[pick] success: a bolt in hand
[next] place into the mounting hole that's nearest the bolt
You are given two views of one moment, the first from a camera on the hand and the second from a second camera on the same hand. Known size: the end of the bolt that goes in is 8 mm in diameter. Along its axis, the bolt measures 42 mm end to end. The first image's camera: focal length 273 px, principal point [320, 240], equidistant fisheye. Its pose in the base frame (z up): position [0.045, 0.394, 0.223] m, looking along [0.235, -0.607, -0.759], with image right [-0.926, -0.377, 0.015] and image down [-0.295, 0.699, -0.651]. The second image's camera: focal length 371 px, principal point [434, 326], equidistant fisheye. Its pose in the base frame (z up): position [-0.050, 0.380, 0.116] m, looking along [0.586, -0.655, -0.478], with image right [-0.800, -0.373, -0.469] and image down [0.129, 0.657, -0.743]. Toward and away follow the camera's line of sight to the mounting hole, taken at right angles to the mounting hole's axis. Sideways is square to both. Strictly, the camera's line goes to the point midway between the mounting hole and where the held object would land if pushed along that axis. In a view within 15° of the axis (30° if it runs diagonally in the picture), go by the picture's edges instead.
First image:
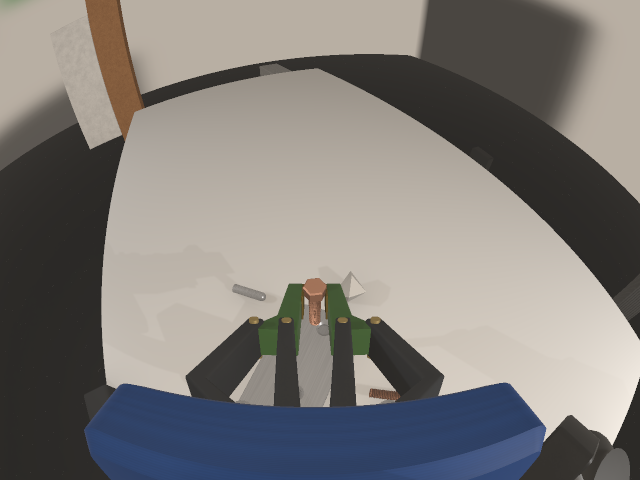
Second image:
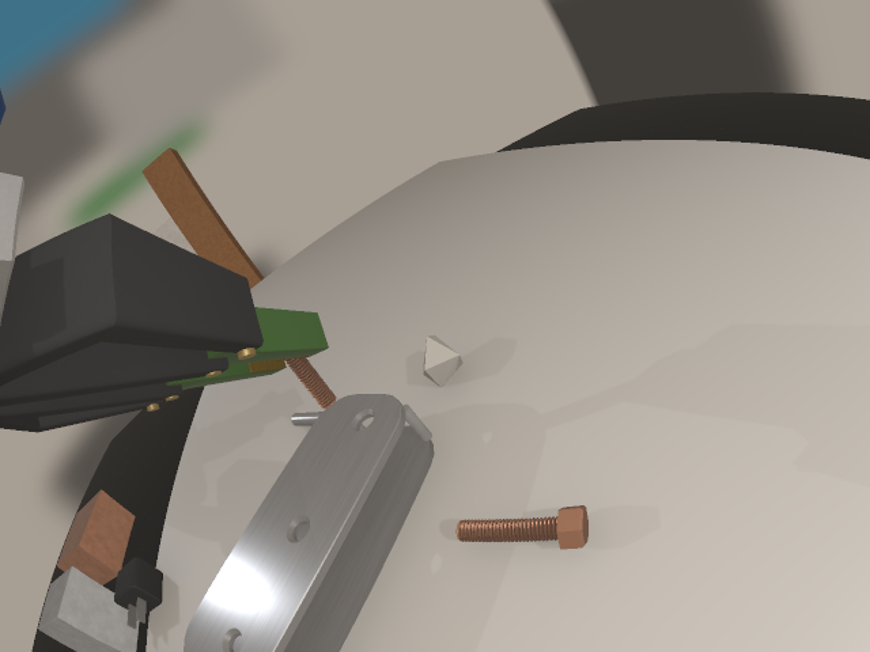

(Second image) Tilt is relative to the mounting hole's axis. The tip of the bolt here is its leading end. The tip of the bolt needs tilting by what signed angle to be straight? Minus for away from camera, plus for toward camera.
-5°
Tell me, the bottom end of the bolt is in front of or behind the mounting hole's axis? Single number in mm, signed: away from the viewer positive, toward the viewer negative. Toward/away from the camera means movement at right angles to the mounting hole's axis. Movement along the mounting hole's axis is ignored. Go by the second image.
+4.6
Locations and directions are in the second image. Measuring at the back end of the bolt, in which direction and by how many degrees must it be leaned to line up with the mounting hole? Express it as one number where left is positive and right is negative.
+4°
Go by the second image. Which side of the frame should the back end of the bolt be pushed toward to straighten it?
Left
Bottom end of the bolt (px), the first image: [314, 321]
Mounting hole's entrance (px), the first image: [324, 328]
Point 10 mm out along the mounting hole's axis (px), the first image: [324, 323]
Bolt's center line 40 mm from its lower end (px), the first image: [314, 287]
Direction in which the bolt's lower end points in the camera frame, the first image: [-0.01, 0.73, 0.68]
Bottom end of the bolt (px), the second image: [329, 402]
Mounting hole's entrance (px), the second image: [362, 419]
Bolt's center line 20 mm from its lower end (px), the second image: [300, 365]
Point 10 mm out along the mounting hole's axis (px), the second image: [349, 404]
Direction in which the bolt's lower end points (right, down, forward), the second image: [0.46, 0.80, 0.39]
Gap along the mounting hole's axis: 14.6 mm
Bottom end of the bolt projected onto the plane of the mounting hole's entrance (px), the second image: [349, 424]
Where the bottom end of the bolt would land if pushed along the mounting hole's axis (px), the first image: [314, 328]
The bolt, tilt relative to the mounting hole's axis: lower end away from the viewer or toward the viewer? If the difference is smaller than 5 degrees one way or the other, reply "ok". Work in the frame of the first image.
Toward
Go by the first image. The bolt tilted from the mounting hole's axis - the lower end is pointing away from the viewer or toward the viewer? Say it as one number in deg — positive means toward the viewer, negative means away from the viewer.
+6
